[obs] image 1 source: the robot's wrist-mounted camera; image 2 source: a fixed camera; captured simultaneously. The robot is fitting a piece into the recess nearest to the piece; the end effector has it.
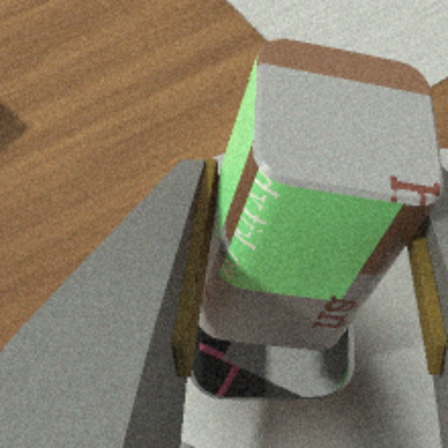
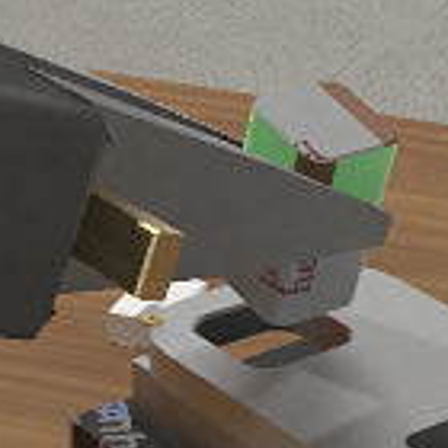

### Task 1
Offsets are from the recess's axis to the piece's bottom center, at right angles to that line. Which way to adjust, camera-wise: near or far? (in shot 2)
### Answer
Near.
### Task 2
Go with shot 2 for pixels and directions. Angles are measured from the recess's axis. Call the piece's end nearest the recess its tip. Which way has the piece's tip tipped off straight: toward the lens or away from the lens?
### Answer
Away from the lens, by 12°.
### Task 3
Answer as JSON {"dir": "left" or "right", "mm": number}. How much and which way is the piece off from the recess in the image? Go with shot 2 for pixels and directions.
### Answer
{"dir": "right", "mm": 2.1}
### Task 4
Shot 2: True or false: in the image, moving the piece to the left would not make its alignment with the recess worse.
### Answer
True
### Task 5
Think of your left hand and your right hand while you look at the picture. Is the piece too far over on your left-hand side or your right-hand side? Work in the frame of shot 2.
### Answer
It's too far over on the right-hand side.
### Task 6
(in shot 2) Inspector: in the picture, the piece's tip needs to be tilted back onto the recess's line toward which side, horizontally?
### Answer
Right
